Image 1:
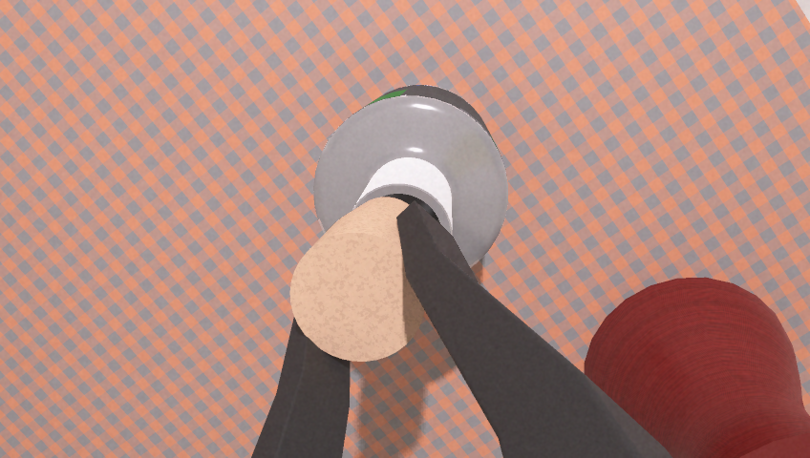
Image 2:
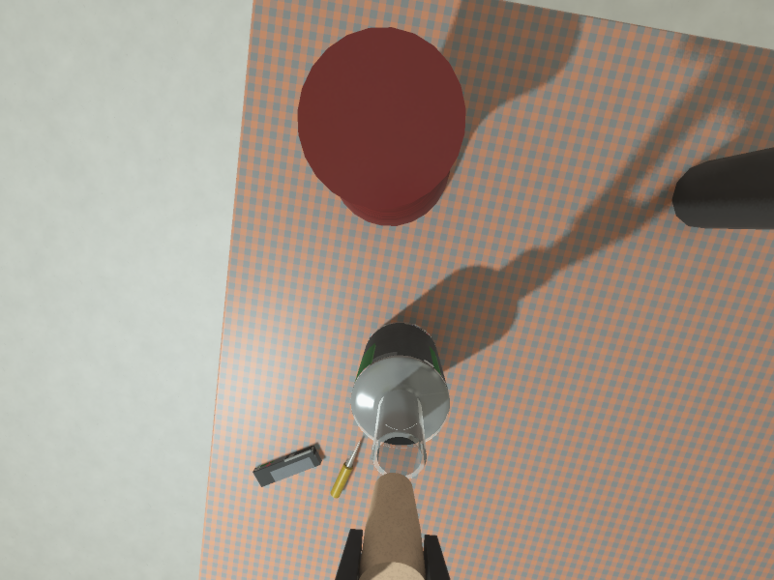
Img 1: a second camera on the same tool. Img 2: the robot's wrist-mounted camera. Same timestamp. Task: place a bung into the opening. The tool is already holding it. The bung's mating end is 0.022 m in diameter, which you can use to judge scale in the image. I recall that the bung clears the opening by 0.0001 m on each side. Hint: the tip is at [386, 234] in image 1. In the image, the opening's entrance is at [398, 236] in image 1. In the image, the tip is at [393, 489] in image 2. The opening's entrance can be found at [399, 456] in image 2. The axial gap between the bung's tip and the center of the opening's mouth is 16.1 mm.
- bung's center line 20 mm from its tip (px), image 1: [374, 259]
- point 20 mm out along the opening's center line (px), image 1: [392, 259]
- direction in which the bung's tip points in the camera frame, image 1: [0.09, -0.25, 0.96]
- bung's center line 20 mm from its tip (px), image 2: [392, 529]
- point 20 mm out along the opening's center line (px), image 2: [398, 487]
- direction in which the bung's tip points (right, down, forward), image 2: [0.03, -0.21, 0.98]
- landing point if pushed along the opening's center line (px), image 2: [394, 464]
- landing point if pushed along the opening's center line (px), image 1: [391, 217]
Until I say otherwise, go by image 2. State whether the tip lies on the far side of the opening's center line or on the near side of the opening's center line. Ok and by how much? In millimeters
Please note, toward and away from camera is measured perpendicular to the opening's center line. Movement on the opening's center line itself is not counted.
far side, 5 mm
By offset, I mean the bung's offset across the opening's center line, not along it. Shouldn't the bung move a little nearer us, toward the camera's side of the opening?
Yes
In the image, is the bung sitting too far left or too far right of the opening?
Left
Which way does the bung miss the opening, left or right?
left
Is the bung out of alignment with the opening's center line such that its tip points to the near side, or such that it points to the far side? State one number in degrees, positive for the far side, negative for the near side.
-1
